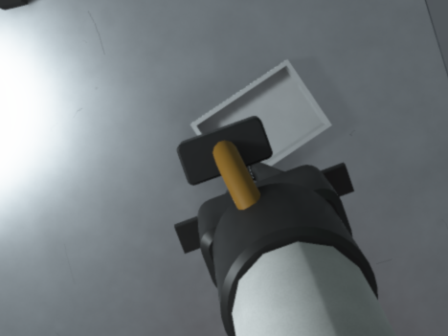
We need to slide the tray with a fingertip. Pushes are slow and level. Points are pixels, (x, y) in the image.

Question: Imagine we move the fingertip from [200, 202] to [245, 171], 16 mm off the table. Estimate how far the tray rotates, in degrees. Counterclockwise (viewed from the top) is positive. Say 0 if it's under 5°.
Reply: 13
